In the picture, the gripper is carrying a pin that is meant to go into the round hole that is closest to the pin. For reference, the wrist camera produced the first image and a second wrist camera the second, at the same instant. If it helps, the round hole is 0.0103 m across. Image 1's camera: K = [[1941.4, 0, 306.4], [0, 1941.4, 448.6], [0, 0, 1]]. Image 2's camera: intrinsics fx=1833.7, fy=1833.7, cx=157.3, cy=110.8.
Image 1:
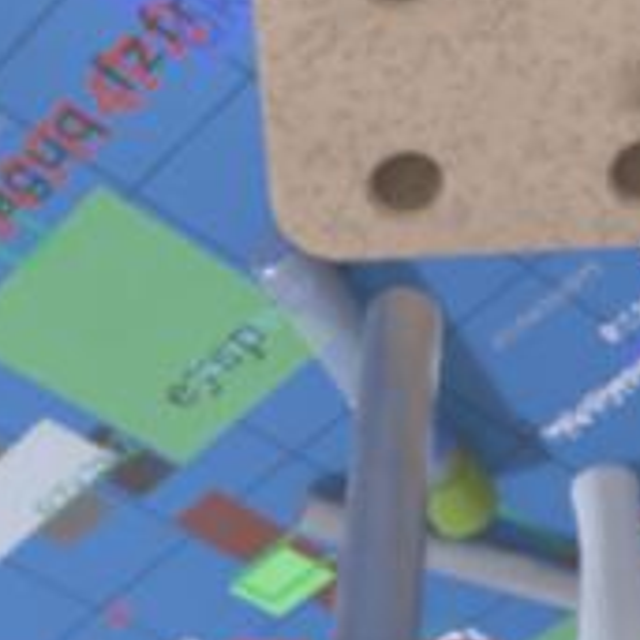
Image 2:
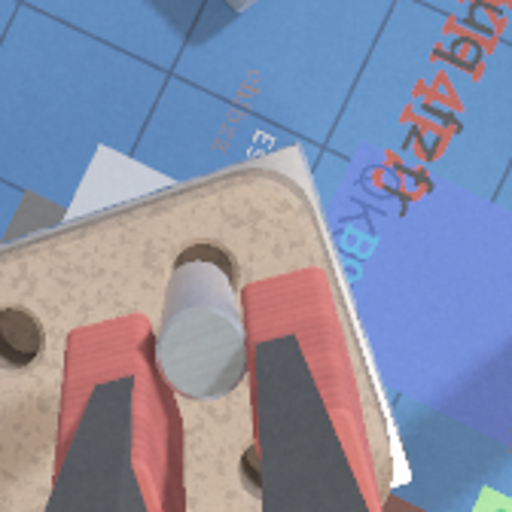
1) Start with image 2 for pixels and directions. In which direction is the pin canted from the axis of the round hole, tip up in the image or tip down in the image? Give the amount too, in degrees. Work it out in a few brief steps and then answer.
Tip at (198, 294)
50 mm back along its center line: (200, 325)
If it were straight, that would be at (166, 345)
The difference has a component of 19.8 px up in the image
At about 8.33 px/mm, that's 19.8 / 8.33 = 2.4 mm
Its rear end leans asin(2.4 / 50) = 3° that way, so its tip points down in the image
Final answer: Down, 3°
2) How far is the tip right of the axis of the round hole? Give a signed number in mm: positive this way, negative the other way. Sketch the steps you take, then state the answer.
Tip at (198, 294), round hole at (201, 275)
Gap along the axis ≈ 29.3 mm
Pushed straight in, it lands at (212, 272)
Its miss has a component of 10.4 px right
Scale that way ≈ 6.13 px/mm
Offset = 10.4 / 6.13 = 1.7 mm
Final answer: 1.7
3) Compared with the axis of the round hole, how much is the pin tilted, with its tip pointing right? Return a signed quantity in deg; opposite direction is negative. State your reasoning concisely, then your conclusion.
Tip at (198, 294)
50 mm back along its center line: (200, 325)
If it were straight, that would be at (166, 345)
The difference has a component of 34.4 px right
At about 8.33 px/mm, that's 34.4 / 8.33 = 4.1 mm
Its rear end leans asin(4.1 / 50) = 5° that way, so its tip points left
Final answer: -5
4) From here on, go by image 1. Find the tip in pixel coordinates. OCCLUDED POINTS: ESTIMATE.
(404, 315)
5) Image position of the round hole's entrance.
(409, 186)
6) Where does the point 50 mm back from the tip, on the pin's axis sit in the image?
(379, 600)
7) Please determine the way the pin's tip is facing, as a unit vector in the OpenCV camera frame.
[0.09, -0.68, 0.72]
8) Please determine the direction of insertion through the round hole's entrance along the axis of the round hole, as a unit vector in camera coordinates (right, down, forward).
[0.00, -0.67, 0.74]
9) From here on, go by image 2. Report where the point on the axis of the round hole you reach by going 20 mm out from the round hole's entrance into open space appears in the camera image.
(192, 290)
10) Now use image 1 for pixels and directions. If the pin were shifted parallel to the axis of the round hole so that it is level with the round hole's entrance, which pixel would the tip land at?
(396, 187)
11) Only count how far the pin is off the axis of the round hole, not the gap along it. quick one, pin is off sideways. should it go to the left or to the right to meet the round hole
to the right
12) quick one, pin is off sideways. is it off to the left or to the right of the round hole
to the left
